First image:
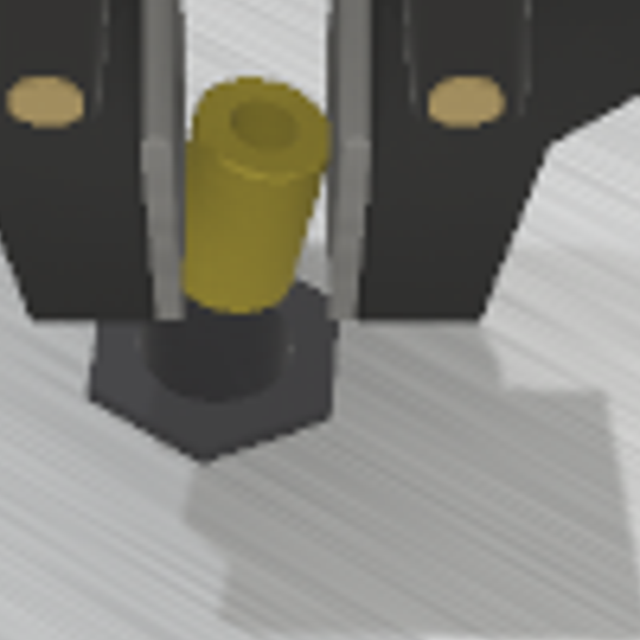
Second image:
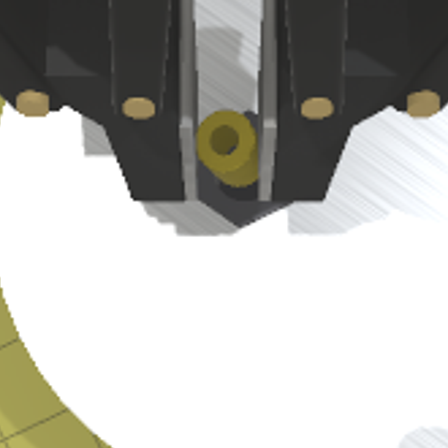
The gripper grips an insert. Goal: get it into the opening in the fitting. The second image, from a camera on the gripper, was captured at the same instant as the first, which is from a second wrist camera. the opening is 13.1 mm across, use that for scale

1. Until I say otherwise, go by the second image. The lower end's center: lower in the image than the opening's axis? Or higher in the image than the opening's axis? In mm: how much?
0.0 mm
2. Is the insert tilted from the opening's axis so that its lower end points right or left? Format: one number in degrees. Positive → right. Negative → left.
+9.6
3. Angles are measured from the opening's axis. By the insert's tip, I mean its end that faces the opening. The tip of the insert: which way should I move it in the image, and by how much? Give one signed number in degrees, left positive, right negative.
9.6°
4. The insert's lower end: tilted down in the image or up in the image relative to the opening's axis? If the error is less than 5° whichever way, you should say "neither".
neither
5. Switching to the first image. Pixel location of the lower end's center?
x=228, y=261
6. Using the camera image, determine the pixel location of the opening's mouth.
x=215, y=342
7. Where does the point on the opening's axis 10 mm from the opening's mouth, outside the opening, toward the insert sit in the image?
x=217, y=257
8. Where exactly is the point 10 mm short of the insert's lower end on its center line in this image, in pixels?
x=253, y=169
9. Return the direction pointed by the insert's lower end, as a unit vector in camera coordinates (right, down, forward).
[-0.20, 0.49, 0.85]
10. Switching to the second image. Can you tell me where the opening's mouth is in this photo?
x=244, y=168
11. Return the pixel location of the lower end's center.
x=239, y=158
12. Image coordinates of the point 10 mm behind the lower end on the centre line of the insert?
x=229, y=146
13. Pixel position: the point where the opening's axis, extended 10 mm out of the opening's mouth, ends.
x=244, y=157
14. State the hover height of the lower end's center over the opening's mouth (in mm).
9.6 mm
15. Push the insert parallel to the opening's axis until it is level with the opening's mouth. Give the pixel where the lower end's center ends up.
x=240, y=168
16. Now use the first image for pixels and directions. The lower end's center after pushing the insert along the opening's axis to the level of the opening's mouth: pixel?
x=226, y=343
